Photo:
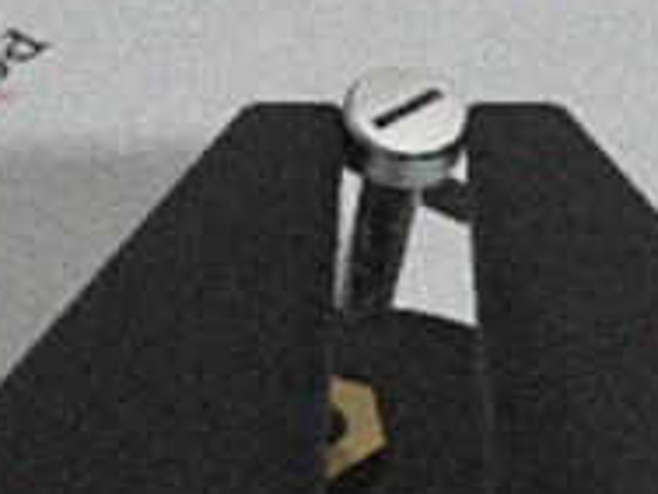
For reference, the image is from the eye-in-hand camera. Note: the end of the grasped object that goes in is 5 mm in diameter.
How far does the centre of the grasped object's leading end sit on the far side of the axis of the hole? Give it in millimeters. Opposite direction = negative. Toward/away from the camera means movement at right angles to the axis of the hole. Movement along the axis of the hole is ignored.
1
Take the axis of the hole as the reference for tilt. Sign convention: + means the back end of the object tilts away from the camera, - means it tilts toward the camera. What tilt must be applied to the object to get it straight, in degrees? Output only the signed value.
+11
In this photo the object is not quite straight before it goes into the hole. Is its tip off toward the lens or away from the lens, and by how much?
Away from the lens, 11°
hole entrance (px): (314, 423)
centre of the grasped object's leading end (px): (365, 303)
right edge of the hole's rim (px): (346, 423)
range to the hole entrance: 14.3 cm
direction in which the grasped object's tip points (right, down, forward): [-0.14, 0.64, 0.76]
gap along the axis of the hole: 15 mm
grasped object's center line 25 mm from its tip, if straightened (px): (371, 67)
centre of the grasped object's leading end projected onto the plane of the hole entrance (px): (362, 419)
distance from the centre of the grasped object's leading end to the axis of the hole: 4 mm
